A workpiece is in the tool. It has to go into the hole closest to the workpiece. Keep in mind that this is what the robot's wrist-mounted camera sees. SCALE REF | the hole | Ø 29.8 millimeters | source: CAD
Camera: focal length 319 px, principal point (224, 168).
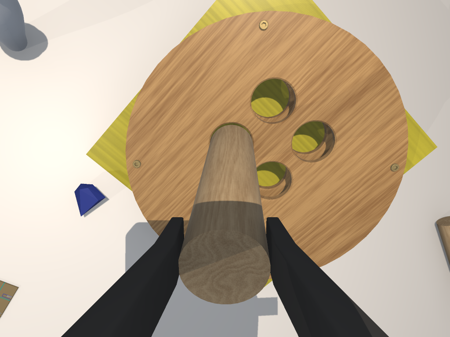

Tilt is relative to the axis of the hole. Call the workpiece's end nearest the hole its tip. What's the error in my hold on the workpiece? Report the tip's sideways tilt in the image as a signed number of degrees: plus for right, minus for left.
2°
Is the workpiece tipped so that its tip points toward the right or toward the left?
Its tip points toward the right.
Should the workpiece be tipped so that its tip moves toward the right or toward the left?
Its tip should move toward the left.
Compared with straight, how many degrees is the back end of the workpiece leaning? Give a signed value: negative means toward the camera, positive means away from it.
+2°
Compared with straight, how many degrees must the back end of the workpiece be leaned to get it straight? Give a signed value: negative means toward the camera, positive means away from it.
-2°
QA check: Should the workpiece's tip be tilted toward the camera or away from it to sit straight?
The tip should be tilted 2° away from the camera.
